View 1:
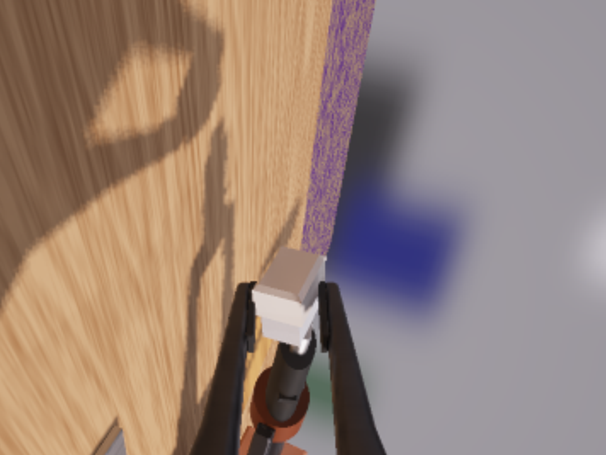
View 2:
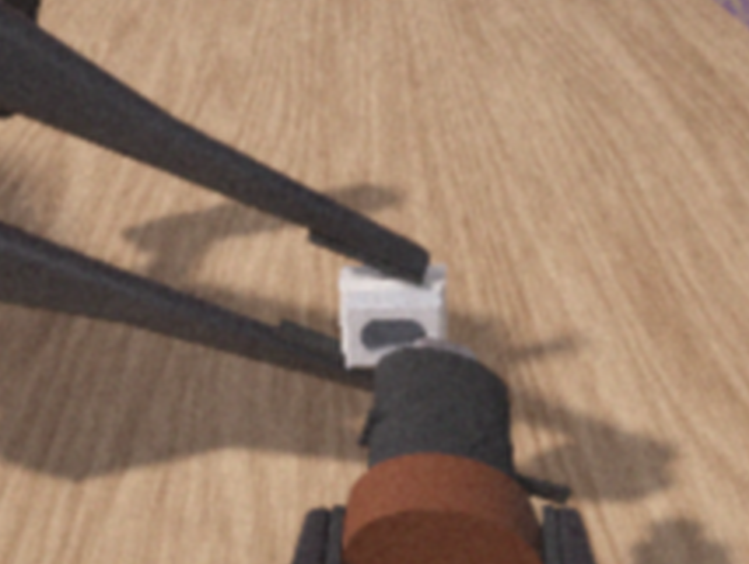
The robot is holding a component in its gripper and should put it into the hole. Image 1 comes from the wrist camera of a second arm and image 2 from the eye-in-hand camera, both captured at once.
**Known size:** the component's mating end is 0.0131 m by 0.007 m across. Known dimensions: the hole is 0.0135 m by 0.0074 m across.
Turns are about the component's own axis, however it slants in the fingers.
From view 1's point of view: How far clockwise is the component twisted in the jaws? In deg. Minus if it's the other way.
-19
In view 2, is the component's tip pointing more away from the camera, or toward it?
Away
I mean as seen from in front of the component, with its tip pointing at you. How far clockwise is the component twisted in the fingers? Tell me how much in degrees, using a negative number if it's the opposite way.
-19
